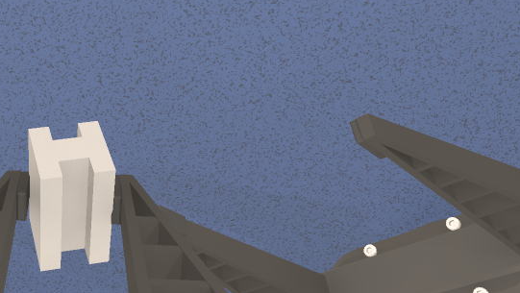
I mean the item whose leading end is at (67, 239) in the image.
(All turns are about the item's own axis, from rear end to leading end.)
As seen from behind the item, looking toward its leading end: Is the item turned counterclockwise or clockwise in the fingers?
counterclockwise
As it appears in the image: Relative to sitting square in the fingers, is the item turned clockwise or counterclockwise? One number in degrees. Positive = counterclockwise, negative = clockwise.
+13
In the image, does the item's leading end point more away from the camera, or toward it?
away
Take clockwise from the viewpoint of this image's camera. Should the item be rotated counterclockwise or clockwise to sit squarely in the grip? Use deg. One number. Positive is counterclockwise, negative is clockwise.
-13
